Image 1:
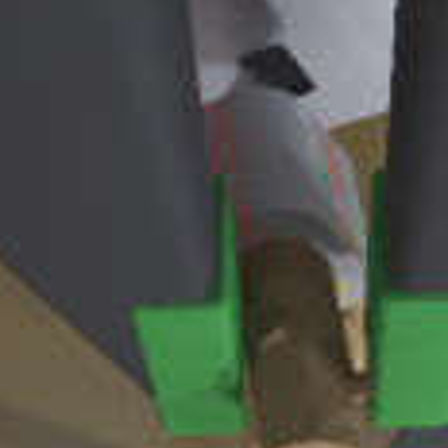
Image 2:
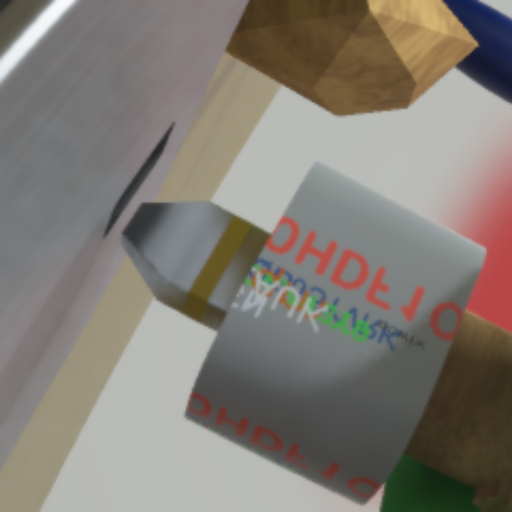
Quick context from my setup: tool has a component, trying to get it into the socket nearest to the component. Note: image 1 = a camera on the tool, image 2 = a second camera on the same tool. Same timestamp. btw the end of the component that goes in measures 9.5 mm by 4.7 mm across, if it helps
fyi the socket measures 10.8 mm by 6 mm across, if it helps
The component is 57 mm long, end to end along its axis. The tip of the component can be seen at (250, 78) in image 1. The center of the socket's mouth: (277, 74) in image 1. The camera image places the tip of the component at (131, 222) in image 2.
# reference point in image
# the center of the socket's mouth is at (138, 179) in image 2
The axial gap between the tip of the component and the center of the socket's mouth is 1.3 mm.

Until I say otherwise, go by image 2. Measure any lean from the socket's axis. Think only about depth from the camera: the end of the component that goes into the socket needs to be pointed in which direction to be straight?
Toward the camera
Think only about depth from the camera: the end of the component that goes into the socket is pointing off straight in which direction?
Away from the camera
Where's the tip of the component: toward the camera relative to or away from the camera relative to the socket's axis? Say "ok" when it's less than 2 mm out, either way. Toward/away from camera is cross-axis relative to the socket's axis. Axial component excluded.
ok
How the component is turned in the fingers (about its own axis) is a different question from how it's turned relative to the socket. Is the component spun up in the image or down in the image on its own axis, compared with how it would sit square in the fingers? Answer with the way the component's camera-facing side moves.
Down
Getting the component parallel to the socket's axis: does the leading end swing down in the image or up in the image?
Up
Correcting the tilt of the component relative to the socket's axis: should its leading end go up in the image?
Yes
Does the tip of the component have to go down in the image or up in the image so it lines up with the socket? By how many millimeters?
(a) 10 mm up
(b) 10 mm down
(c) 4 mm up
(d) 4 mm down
c
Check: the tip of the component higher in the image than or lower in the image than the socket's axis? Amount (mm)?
Lower, 4 mm
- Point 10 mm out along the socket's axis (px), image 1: (281, 137)
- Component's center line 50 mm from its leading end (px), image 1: (308, 414)
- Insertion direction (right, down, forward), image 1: [-0.05, -0.91, 0.42]
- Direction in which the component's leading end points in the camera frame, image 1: [-0.15, -0.88, 0.46]
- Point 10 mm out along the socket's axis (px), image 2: (231, 235)
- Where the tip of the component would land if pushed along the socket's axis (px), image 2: (119, 215)
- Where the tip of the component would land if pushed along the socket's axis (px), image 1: (249, 70)
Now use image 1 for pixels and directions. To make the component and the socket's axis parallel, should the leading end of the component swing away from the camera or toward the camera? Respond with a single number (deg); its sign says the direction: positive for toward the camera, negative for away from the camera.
3
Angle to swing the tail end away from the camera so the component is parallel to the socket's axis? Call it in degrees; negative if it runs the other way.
3
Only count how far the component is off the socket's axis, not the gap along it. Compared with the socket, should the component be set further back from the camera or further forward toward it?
Further back
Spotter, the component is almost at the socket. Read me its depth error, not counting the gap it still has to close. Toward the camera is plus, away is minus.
+1 mm
